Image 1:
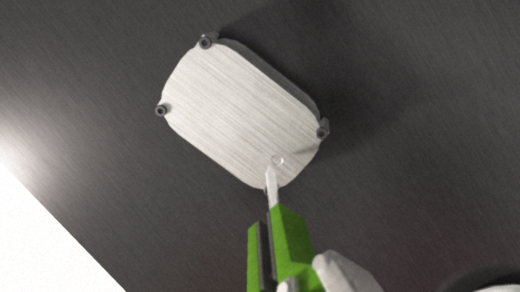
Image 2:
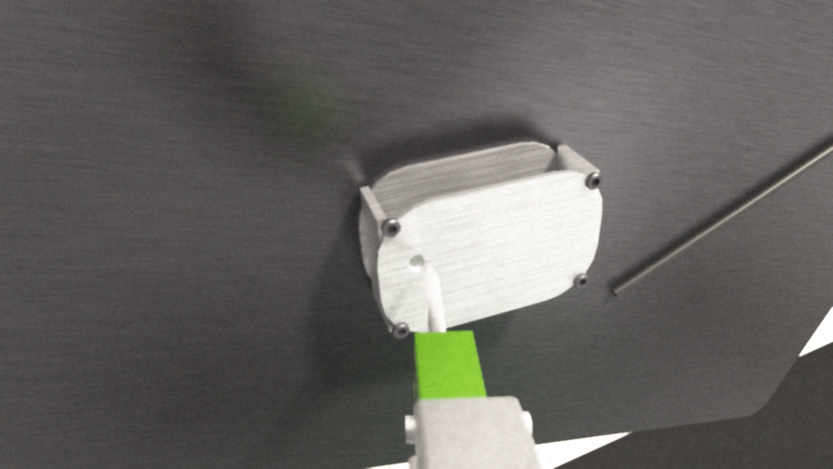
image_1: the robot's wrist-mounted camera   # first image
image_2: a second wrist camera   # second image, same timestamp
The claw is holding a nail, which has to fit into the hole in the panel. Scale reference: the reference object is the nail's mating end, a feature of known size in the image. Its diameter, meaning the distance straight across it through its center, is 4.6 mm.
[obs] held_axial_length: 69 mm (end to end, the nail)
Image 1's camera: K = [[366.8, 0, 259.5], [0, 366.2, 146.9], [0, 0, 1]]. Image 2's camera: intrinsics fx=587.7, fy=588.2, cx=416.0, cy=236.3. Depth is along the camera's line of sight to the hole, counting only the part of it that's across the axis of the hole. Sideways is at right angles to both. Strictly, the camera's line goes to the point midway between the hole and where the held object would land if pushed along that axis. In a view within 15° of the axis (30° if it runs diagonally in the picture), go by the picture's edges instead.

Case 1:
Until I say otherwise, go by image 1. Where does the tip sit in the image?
(269, 165)
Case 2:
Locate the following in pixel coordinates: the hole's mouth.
(276, 160)
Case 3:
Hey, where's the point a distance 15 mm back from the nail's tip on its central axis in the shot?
(271, 184)
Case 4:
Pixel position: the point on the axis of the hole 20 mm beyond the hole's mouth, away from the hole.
(272, 177)
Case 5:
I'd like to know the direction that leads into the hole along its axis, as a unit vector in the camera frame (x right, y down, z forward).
[0.15, -0.36, 0.92]
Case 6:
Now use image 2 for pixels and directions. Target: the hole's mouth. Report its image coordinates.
(417, 263)
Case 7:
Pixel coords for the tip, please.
(429, 265)
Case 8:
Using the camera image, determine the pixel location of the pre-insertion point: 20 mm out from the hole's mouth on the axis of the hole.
(438, 300)
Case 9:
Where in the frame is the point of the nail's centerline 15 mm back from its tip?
(432, 295)
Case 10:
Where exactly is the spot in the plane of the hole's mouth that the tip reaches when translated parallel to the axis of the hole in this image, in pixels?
(423, 255)
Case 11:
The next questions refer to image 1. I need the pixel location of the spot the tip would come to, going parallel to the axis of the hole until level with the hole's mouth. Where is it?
(270, 161)
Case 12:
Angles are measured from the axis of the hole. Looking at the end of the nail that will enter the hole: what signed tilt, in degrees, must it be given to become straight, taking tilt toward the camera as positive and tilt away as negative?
-8°
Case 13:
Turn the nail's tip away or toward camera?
away
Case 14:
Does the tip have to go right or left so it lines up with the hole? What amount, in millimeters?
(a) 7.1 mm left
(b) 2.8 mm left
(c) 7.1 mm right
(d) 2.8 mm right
d
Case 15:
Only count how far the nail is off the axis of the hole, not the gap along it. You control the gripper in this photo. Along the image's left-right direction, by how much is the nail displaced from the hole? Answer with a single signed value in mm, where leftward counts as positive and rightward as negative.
+2.8 mm
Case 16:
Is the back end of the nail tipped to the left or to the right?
right
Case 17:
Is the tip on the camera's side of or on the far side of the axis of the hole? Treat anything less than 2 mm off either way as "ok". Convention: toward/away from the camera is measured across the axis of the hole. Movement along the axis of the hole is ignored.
ok
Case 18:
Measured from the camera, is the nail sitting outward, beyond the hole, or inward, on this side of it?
Outward
